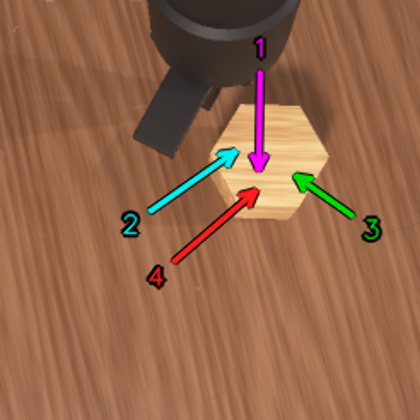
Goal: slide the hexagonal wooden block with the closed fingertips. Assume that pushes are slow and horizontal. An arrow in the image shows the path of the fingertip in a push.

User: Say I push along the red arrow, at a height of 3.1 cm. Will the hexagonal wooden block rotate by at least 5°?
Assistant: Yes
